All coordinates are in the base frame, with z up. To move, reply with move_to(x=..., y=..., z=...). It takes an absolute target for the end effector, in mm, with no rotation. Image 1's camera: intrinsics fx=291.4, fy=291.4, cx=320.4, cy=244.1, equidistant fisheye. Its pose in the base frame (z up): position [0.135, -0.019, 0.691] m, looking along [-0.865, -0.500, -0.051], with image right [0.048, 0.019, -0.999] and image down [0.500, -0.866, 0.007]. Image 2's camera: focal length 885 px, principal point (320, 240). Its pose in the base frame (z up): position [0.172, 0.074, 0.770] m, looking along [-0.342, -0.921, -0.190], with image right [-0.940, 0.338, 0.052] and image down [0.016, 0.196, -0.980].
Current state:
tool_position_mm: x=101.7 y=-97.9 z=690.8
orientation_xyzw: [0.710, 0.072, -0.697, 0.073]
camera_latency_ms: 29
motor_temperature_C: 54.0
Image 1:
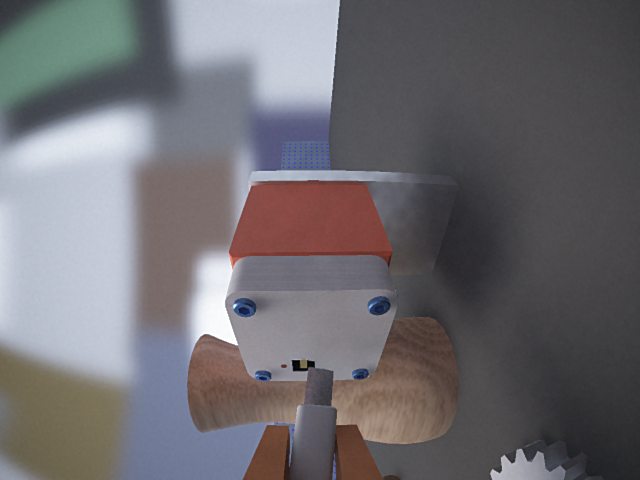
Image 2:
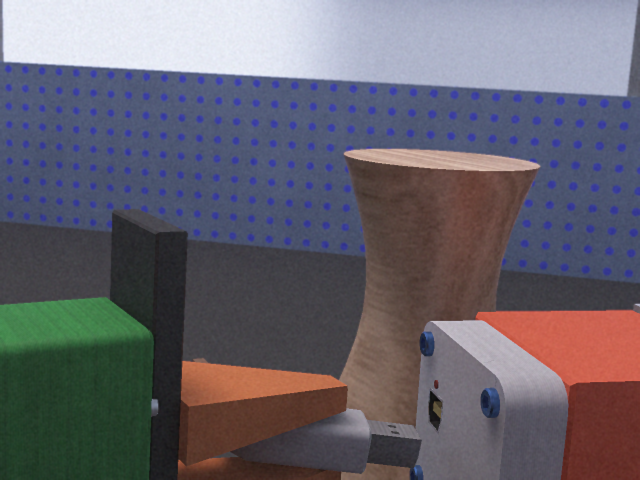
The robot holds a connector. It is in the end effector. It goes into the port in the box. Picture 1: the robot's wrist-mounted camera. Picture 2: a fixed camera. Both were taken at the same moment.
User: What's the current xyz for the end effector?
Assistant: x=101.7 y=-97.9 z=690.8
